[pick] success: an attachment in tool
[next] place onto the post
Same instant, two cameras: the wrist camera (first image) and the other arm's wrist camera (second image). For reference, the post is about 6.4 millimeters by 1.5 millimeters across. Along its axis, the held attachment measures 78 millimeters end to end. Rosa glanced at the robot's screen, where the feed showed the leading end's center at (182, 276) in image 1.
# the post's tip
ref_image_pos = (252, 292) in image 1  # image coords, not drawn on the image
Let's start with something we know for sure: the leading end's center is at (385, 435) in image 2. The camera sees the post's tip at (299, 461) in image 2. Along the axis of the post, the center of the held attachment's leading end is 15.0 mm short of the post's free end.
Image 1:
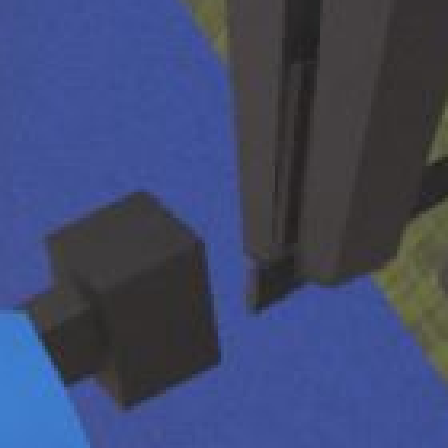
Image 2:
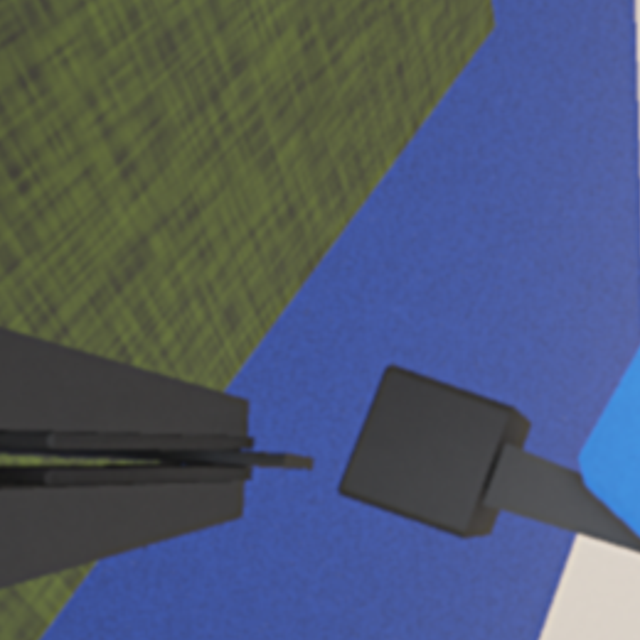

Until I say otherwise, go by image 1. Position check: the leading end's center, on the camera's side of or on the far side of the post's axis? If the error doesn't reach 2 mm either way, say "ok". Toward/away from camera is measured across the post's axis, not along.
Camera's side
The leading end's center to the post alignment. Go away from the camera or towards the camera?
Away
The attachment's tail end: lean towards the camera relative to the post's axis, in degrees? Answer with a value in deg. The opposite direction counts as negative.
-19
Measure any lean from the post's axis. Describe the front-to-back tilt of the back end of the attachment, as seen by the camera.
Leaning away from the camera
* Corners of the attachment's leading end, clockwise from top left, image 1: (141, 184), (205, 239), (223, 366), (163, 307)
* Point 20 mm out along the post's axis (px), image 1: (134, 362)
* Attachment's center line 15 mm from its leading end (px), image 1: (64, 335)
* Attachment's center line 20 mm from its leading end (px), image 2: (571, 500)
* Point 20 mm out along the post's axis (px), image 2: (466, 469)
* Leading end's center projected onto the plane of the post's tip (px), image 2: (249, 429)
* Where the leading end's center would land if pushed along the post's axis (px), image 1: (273, 224)
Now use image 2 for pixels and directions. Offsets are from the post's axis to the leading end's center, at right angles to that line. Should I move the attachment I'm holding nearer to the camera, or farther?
I should move it farther.
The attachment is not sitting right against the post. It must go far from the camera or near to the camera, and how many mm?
Far from the camera, by 10 mm.
